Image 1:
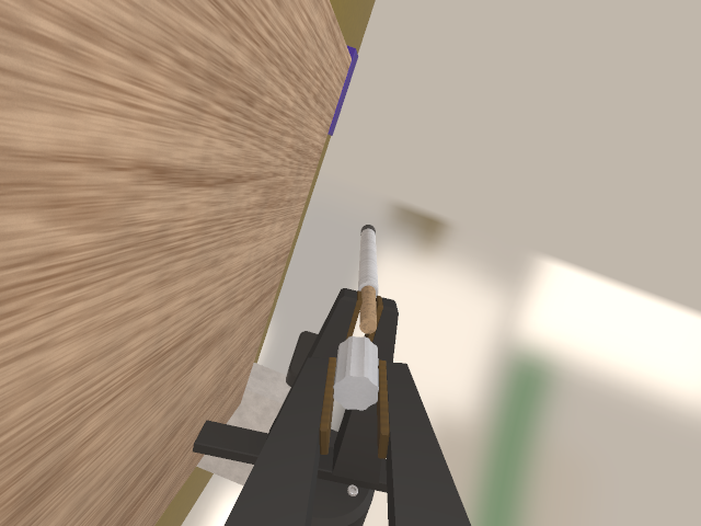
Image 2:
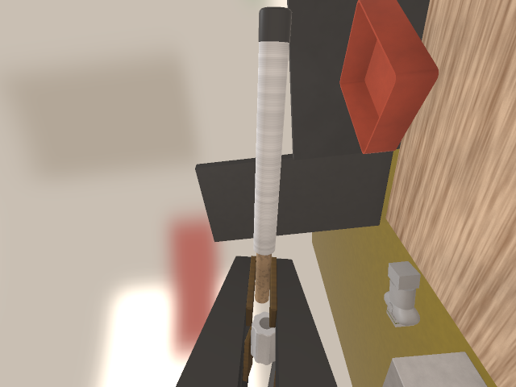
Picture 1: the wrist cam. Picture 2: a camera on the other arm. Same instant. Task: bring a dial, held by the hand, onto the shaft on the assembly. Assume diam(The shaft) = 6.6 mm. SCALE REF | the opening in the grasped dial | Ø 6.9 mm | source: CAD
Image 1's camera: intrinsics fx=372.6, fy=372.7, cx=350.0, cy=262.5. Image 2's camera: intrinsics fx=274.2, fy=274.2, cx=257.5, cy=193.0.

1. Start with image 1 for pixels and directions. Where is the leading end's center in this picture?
(357,351)

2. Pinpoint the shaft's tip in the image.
(368,326)

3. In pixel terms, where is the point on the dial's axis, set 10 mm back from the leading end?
(356,371)

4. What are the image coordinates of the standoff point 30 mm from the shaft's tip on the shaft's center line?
(368,381)

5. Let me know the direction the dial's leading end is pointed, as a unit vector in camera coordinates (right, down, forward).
[0.05, -0.42, 0.90]

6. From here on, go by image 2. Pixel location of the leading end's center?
(266,323)

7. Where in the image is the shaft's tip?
(261,298)

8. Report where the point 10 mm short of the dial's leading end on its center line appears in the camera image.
(265,338)

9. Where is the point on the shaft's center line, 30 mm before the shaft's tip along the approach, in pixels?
(259,341)

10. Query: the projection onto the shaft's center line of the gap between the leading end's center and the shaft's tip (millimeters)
12.3

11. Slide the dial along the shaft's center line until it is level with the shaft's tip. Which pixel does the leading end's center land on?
(267,304)

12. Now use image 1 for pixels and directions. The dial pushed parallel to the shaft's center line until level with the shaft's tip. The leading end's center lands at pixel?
(358,332)

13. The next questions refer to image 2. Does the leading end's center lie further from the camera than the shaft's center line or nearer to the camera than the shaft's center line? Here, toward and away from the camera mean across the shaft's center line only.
Nearer

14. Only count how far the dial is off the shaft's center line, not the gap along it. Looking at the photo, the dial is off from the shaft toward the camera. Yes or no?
Yes

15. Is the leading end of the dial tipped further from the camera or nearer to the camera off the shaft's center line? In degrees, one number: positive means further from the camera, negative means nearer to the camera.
2
